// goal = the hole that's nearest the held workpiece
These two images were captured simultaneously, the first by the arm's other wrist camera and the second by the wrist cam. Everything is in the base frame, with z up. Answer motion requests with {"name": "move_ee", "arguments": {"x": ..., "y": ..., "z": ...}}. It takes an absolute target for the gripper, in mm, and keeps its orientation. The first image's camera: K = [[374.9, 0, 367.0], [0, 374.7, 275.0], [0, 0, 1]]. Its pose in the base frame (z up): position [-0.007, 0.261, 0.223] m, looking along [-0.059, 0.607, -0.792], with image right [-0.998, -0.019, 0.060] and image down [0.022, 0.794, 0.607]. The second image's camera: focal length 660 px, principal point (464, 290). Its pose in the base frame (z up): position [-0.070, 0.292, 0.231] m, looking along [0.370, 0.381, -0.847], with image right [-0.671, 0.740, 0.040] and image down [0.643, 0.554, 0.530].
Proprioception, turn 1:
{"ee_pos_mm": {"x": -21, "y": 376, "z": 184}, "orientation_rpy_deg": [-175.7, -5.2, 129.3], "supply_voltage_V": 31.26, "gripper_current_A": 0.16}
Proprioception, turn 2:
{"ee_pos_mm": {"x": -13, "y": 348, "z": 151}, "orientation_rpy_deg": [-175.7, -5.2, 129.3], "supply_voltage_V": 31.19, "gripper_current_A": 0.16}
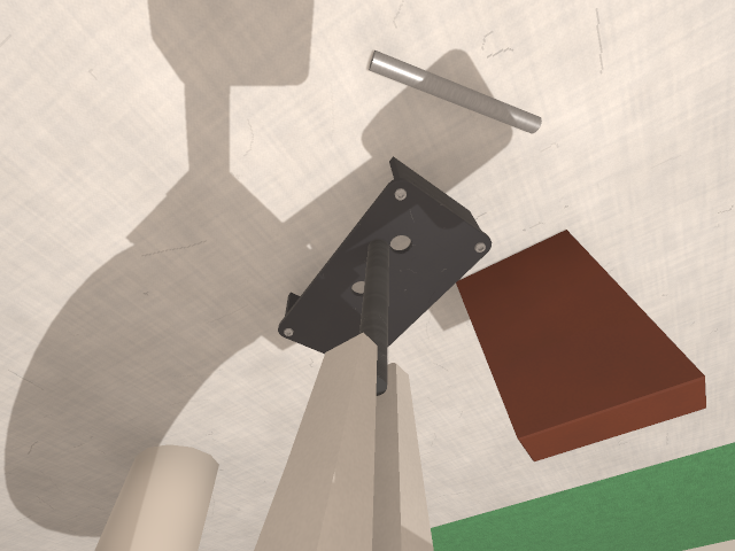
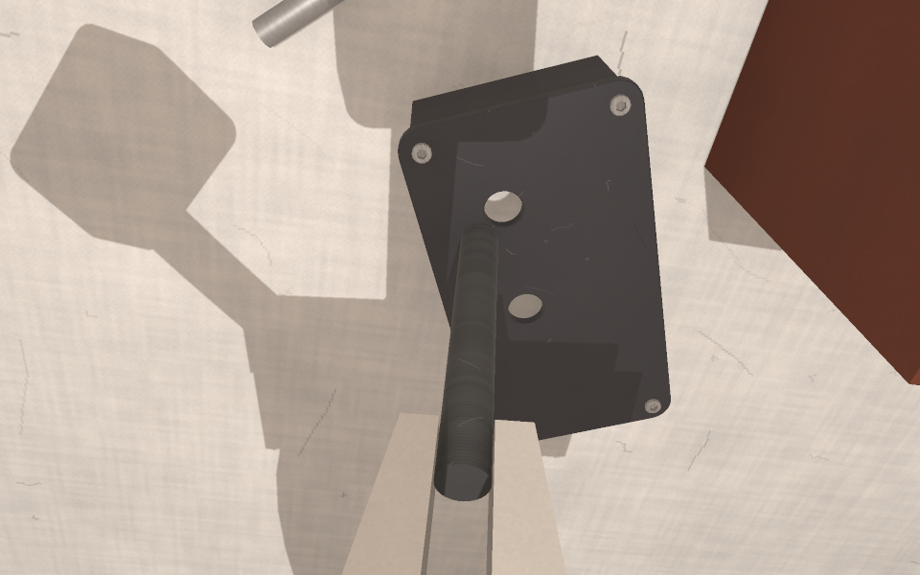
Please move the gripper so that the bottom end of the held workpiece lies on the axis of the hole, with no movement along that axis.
{"name": "move_ee", "arguments": {"x": -23, "y": 347, "z": 151}}

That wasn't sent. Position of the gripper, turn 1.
{"x": -21, "y": 376, "z": 184}
